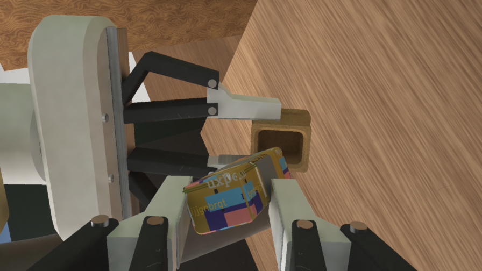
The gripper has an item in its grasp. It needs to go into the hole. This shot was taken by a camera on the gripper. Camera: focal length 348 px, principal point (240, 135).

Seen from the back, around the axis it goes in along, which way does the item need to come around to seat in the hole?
Clockwise
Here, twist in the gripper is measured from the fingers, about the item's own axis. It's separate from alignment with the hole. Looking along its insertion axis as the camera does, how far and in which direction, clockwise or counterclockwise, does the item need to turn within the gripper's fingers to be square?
It needs to turn 23° clockwise in the fingers.
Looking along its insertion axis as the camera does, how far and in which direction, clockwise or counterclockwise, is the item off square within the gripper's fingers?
It's 23° counterclockwise off square in the fingers.
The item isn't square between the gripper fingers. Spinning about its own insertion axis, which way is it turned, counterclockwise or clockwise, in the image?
counterclockwise
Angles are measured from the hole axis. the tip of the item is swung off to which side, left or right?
right
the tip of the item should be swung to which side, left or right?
left
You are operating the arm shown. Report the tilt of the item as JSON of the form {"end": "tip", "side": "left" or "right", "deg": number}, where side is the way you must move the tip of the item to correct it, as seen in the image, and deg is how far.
{"end": "tip", "side": "left", "deg": 14}
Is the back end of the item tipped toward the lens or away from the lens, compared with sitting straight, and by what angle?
Toward the lens, 10°
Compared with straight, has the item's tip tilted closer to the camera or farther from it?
Farther from the camera.
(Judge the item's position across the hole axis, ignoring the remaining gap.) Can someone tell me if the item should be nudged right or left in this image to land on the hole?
It should be nudged right.
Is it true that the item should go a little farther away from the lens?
No
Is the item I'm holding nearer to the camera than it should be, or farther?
It's farther than it should be.
